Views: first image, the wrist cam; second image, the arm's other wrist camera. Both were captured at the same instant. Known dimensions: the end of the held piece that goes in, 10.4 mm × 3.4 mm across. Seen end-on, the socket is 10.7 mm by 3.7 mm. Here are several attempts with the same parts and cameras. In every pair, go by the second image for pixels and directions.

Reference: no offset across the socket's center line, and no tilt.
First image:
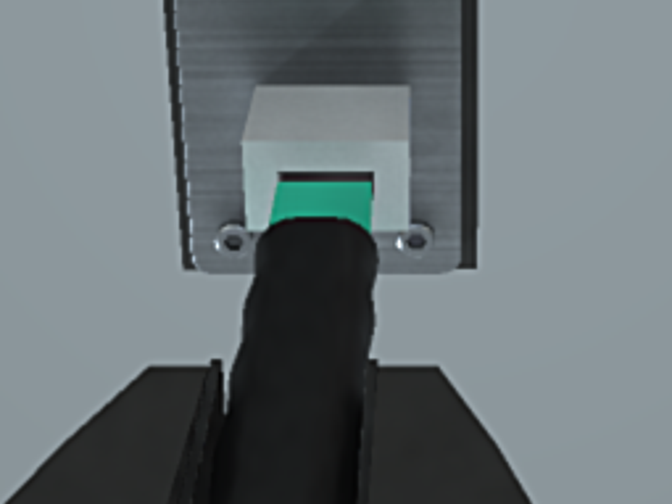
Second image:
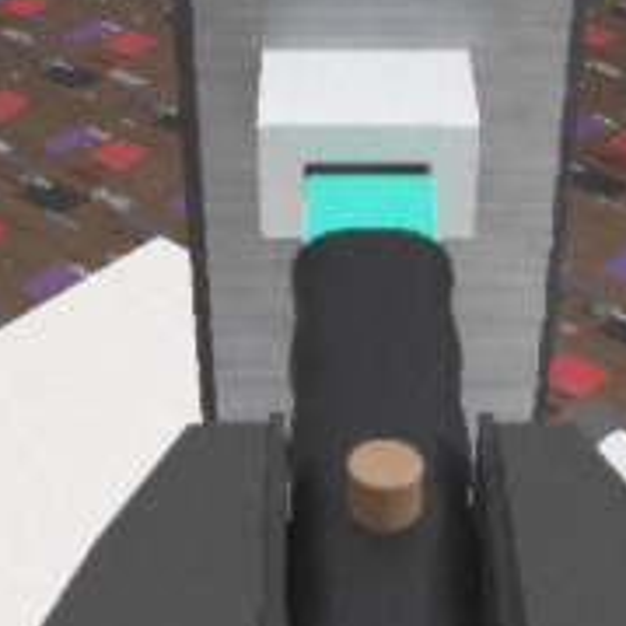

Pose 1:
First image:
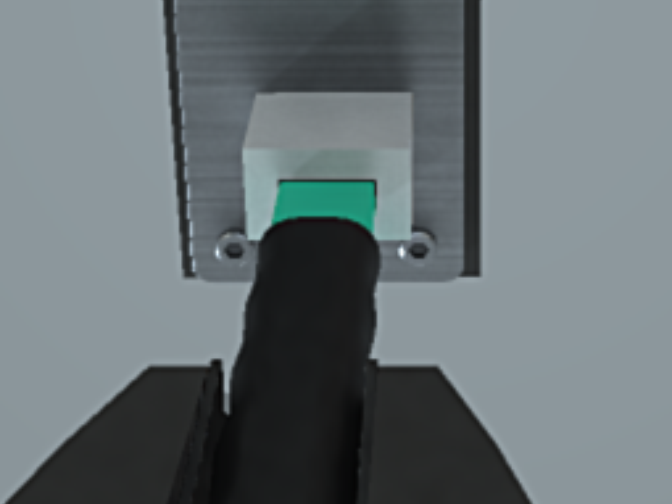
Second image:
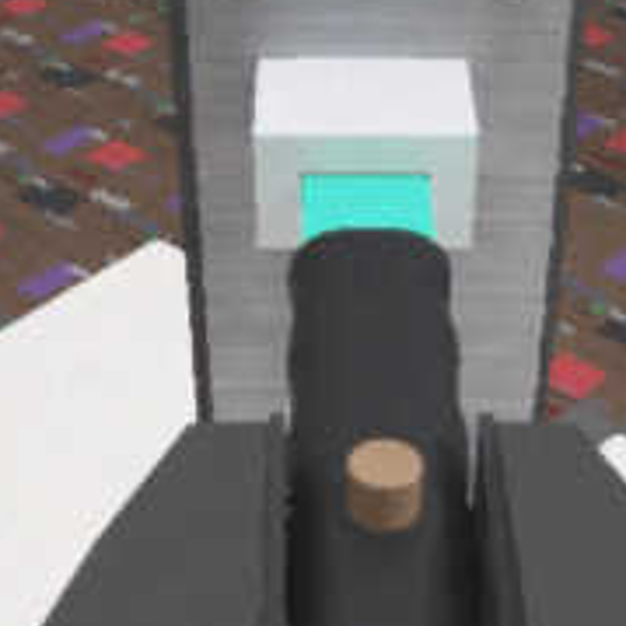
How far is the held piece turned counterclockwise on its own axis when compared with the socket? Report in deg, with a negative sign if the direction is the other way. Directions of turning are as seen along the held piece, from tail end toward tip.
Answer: 0.0
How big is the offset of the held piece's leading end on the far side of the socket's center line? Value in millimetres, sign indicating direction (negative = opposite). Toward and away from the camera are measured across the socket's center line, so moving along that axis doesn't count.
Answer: 0.0
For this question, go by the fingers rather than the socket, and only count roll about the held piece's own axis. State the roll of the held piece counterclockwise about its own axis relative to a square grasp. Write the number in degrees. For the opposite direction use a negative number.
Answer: 0.0
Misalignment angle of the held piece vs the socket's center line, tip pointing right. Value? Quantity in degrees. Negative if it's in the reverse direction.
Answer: -0.3
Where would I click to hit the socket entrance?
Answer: (365, 191)
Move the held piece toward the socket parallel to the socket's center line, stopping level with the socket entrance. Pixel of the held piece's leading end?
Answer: (365, 192)
